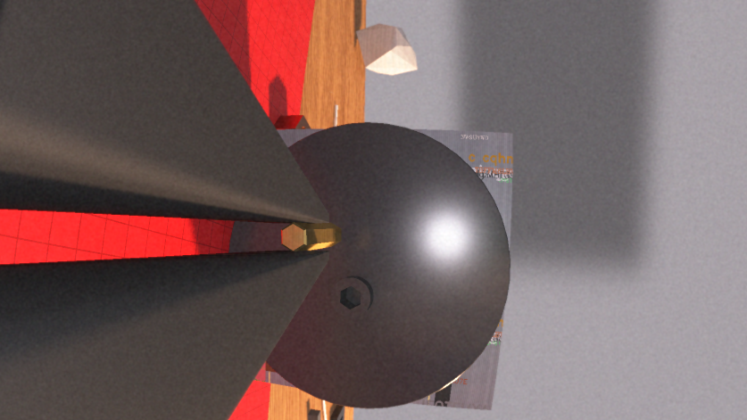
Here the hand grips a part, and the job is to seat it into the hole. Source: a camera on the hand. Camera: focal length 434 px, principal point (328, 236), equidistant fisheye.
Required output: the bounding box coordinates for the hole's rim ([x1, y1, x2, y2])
[340, 286, 360, 308]
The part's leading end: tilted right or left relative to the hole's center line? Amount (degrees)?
Right, 1°
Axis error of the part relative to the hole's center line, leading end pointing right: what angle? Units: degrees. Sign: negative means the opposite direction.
1
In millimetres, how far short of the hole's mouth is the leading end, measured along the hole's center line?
7.6 mm
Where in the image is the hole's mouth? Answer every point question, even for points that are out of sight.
(350, 297)
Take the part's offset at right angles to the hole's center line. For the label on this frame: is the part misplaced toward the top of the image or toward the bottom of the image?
Top
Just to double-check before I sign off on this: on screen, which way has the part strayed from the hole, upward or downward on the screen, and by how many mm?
Upward, 23.4 mm
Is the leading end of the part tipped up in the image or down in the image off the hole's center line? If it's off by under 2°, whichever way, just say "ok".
ok
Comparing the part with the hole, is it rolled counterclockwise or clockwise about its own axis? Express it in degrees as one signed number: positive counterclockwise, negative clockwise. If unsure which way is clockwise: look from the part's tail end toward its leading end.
3
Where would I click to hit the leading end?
(331, 234)
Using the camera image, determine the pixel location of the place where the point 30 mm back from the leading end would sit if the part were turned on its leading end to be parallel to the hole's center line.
(304, 234)
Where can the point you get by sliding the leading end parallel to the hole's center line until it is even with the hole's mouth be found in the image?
(337, 234)
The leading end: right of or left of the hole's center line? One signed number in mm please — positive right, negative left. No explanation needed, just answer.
-5.1
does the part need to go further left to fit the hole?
no
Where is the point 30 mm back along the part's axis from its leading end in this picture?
(302, 236)
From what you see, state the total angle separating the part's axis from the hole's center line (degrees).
2°
